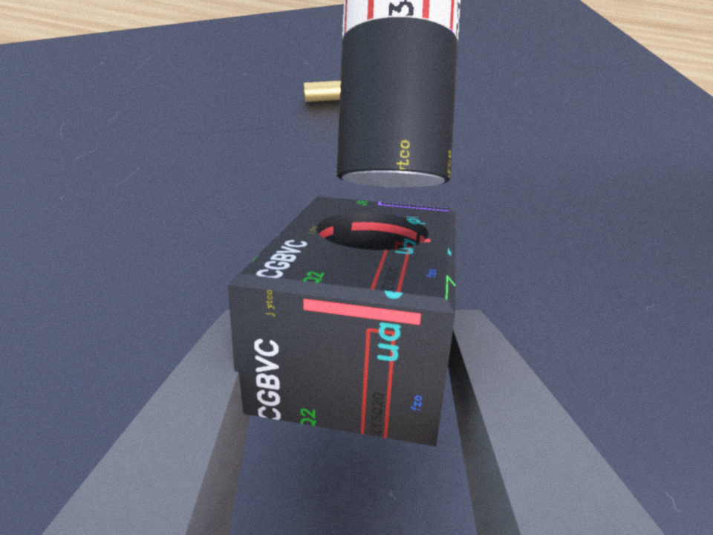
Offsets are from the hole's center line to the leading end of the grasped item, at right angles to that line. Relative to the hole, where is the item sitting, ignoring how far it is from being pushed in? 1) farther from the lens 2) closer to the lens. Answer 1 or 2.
2
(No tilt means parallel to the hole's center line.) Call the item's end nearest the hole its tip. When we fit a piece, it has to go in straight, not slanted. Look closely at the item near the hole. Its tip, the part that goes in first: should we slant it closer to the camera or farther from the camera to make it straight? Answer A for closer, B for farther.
B
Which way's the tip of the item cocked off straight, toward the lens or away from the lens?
Toward
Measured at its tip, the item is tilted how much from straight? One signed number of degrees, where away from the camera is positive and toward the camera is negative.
-21°
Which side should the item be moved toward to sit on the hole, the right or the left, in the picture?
left
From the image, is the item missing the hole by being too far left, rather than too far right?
No
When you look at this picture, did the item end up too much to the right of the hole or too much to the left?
right
